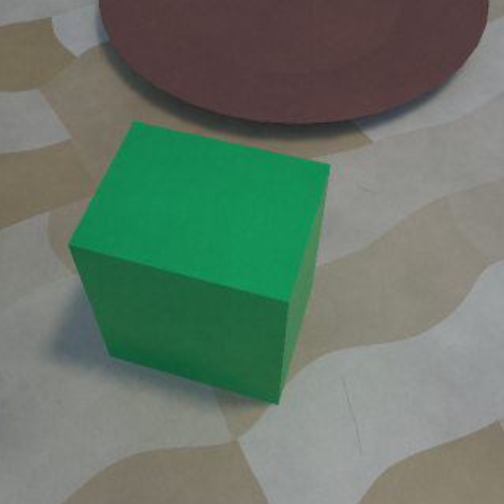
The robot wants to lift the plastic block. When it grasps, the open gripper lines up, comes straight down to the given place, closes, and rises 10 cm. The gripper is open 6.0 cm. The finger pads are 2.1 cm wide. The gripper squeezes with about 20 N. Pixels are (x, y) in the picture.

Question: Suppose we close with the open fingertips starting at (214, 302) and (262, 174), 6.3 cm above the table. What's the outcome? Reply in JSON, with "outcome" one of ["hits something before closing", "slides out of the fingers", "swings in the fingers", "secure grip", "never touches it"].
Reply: {"outcome": "hits something before closing"}
